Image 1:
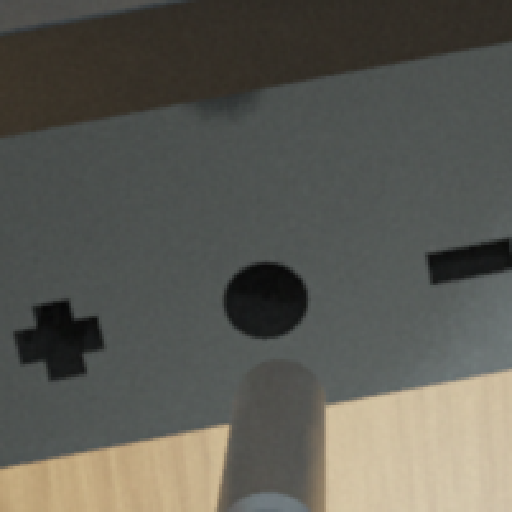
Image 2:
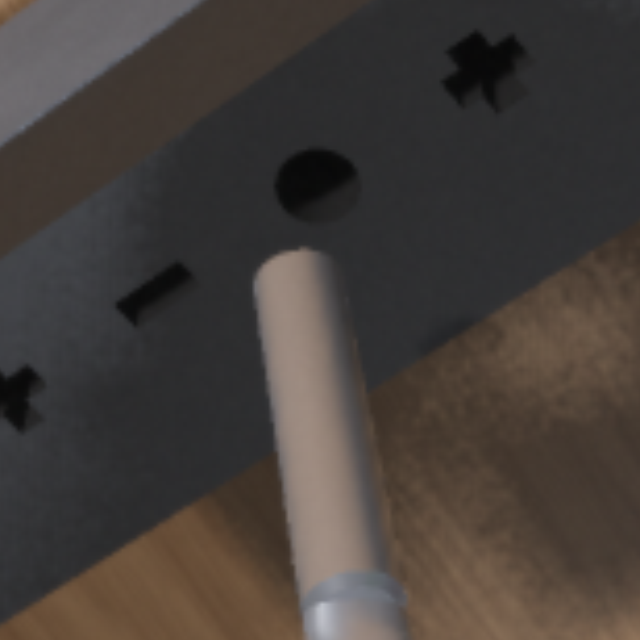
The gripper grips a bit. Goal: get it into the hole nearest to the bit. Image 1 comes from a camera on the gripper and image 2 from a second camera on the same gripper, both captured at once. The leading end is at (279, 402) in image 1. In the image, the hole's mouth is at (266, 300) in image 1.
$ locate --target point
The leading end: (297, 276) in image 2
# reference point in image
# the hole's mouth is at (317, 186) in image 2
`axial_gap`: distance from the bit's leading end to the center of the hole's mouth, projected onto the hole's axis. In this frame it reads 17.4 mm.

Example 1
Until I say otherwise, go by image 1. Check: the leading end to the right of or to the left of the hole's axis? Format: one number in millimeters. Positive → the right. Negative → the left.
1.1
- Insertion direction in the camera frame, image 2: [0.05, -0.37, 0.93]
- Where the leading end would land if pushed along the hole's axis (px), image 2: (303, 182)
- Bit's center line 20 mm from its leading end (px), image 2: (326, 442)
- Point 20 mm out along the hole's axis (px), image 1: (267, 407)
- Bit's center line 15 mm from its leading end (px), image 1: (275, 454)
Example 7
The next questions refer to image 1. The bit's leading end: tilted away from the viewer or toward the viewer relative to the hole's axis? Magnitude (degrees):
15° away
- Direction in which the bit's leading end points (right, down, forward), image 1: [-0.03, 0.03, 1.00]
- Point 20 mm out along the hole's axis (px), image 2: (312, 295)
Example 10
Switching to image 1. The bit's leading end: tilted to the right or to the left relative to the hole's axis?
Right
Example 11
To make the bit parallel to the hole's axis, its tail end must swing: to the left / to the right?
Right
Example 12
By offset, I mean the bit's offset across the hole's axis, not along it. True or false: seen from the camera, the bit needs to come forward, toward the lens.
True
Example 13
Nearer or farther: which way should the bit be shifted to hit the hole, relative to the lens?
Nearer
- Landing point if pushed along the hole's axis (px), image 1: (277, 309)
